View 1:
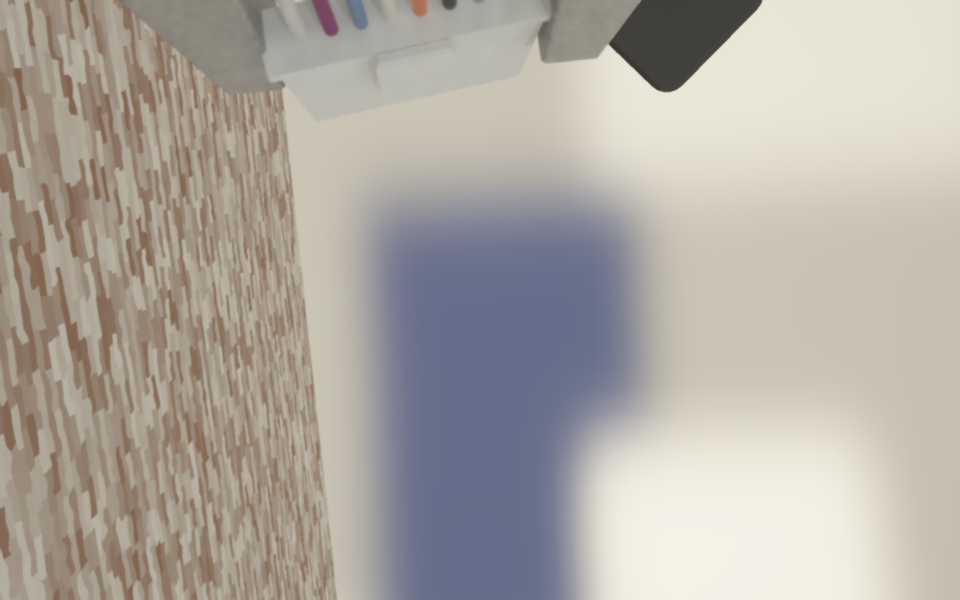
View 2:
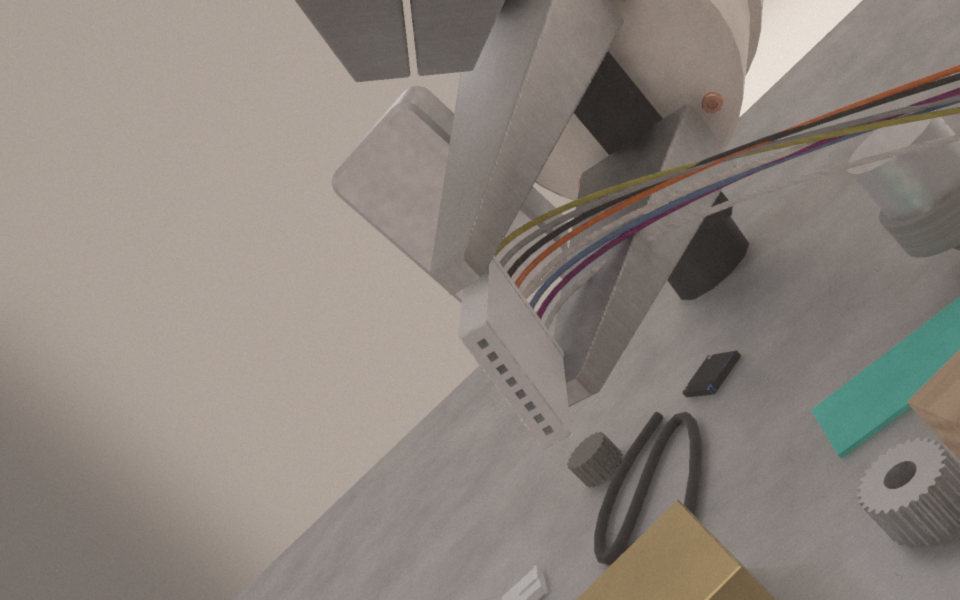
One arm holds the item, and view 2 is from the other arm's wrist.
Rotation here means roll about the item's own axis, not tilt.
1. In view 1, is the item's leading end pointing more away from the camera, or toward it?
away

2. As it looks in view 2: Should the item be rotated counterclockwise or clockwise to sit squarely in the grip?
counterclockwise

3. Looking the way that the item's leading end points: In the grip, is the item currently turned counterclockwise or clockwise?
counterclockwise

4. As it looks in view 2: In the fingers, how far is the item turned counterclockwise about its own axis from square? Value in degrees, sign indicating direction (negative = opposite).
-7

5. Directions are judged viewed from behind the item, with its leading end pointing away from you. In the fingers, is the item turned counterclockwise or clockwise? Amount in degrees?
7° counterclockwise
